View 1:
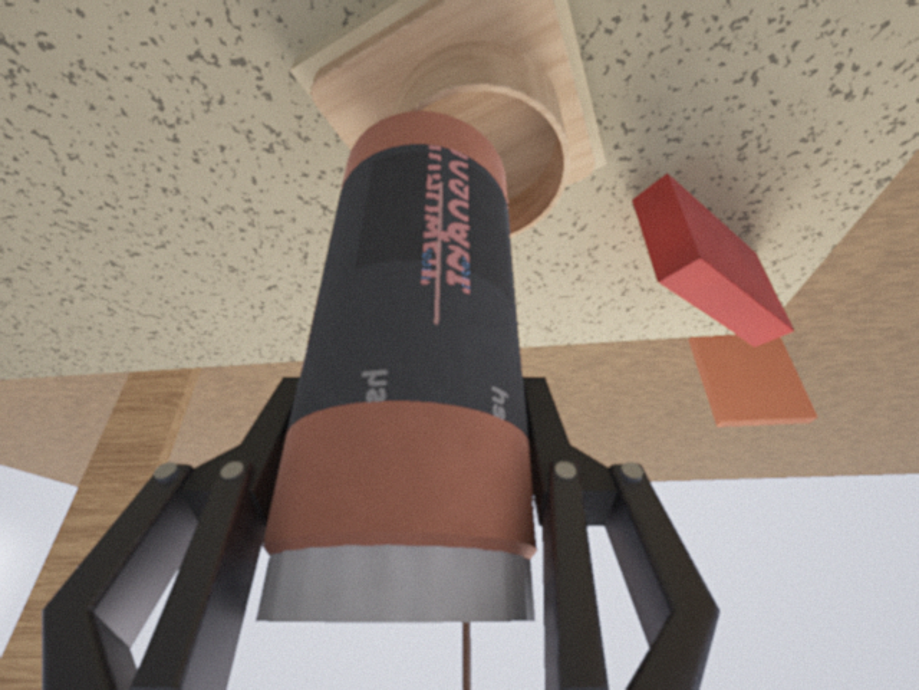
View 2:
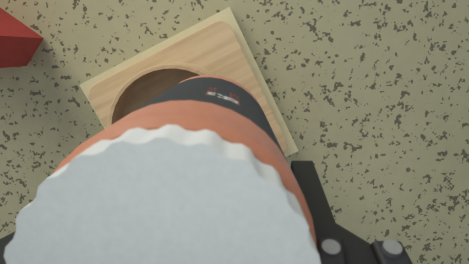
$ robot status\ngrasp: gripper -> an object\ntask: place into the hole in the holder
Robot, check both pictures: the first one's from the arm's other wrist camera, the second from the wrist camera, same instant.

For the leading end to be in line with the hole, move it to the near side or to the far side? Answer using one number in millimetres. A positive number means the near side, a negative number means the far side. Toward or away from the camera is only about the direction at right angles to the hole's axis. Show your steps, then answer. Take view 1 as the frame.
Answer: View 1: leading end at x=426, y=185, hole at x=477, y=178
View 2: leading end at x=209, y=132, hole at x=173, y=131
Let g be the gap along the axis, d the offset away from view 1's camera, and s the offset to the right in view 1
s ≈ -21.0 mm
In view 1 it looks 1.7 mm out along the axis: 0.6 g + 0.79 d + 0.07 s = 1.7
In view 2 it looks -11.3 mm out along the axis: 0.25 g - 0.79 d + 0.56 s = -11.3
Solving: g = 4.3 mm, d = 0.8 mm
=> 0.8
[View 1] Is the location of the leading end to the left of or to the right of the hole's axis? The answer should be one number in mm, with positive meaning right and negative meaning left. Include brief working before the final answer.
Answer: Leading end at x=426, y=185, hole at x=477, y=178
Gap along the axis ≈ 4.2 mm
Pushed straight in, it lands at x=427, y=178
Its miss has a component of 50.1 px left
Scale that way ≈ 2.39 px/mm
Offset = 50.1 / 2.39 = 21.0 mm
=> -21.0
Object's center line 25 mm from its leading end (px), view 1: x=423, y=228
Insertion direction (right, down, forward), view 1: [0.00, -0.85, 0.53]
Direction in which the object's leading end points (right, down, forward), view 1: [0.00, -0.85, 0.53]
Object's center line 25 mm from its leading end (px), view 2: x=206, y=142
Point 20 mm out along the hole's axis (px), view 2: x=167, y=138
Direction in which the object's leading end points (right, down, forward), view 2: [0.00, -0.20, 0.98]
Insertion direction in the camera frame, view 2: [0.00, -0.20, 0.98]
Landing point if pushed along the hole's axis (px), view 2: x=209, y=130
